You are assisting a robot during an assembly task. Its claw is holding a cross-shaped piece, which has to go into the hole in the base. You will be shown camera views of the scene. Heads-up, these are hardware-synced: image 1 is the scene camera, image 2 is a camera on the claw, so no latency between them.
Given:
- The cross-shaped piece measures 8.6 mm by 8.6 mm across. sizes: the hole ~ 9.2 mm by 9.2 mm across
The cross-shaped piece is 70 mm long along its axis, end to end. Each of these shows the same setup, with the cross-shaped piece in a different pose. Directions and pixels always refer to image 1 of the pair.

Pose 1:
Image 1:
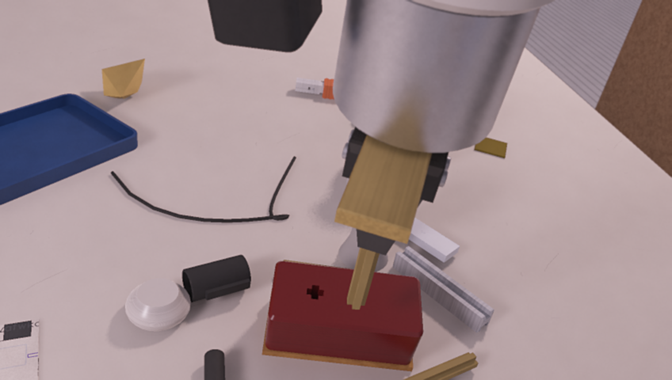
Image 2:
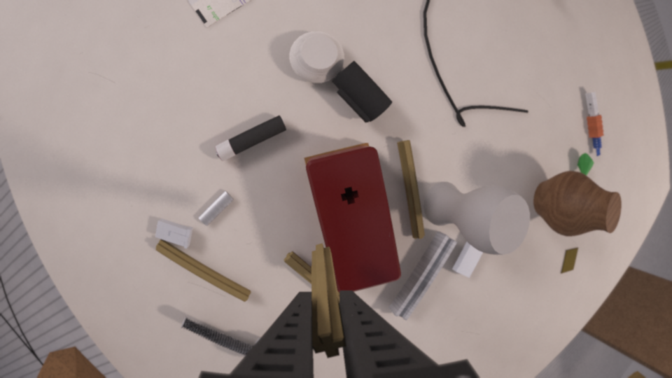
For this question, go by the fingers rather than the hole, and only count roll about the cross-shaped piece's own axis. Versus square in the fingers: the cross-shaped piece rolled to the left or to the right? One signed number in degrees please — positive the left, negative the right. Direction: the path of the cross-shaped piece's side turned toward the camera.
-16

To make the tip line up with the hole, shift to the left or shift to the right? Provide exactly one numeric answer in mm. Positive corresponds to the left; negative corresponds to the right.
21.1

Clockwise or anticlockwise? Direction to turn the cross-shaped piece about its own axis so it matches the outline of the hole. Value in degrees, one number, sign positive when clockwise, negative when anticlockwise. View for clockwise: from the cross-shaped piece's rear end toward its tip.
2
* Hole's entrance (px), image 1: x=315, y=292
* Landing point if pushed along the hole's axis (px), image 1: x=348, y=329

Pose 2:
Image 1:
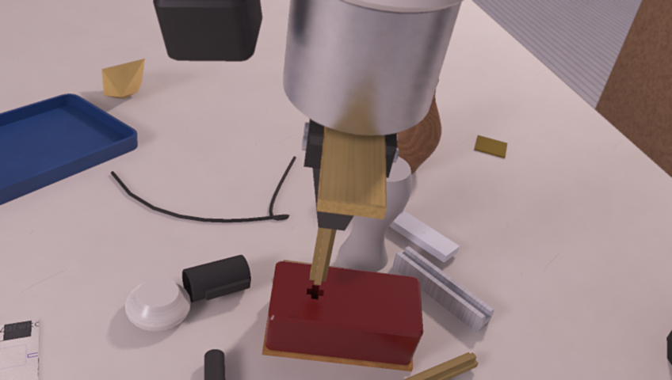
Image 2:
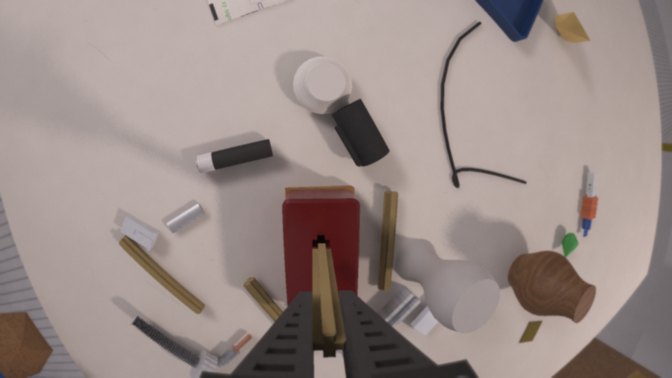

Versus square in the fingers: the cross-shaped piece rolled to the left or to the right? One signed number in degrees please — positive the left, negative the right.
0

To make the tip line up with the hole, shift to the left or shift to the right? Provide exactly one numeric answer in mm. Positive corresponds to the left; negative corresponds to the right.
0.0

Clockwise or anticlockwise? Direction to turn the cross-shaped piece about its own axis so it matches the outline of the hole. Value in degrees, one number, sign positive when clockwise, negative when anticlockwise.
0
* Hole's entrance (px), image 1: x=315, y=292
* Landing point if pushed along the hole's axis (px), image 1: x=315, y=292

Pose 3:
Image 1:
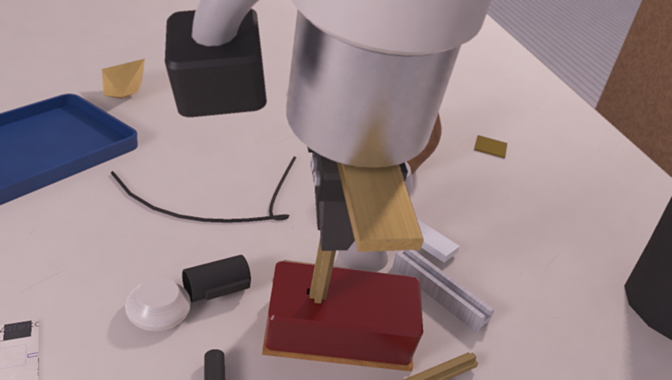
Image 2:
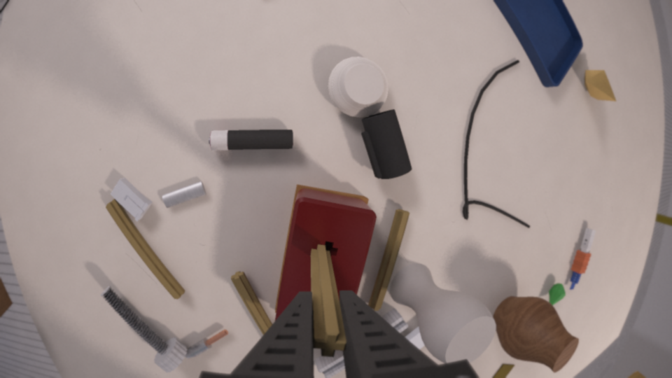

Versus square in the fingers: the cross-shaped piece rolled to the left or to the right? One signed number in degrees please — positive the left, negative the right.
9

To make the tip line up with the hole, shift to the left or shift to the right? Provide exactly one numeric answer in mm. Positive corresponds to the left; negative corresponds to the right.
1.8

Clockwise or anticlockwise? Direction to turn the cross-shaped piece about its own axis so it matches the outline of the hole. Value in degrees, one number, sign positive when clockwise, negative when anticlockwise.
3
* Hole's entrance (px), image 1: x=315, y=292
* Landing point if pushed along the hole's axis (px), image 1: x=317, y=297

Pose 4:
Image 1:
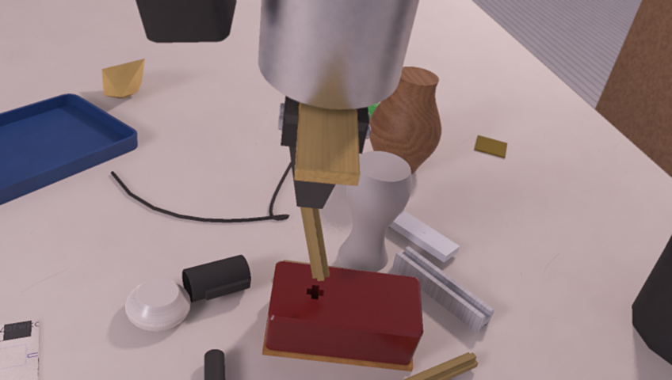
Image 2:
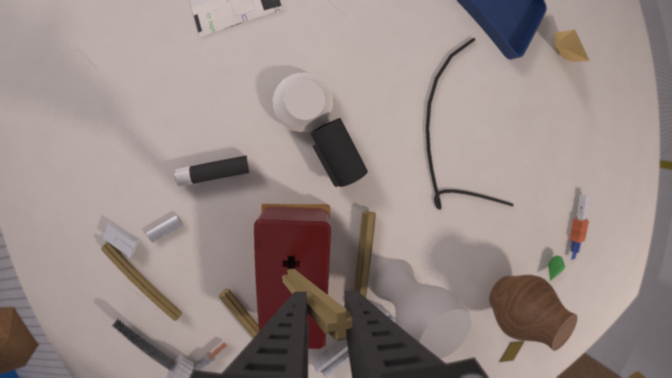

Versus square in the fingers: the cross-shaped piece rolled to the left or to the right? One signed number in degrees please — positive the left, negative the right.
-2

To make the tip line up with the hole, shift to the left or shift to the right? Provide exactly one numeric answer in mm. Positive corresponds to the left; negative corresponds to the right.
1.5

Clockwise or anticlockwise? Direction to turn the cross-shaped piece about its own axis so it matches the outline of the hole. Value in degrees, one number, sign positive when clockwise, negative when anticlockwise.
3
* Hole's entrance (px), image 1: x=315, y=292
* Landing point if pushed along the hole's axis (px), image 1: x=318, y=291
